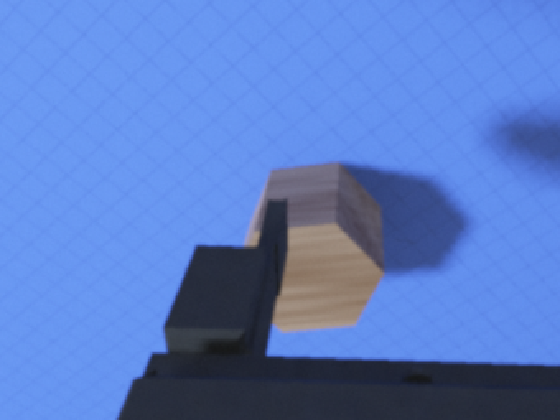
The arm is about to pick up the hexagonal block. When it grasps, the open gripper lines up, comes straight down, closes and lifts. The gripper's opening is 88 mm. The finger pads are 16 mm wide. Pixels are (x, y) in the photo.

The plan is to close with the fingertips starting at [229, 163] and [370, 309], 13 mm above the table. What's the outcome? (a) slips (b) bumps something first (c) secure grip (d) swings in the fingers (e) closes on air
c
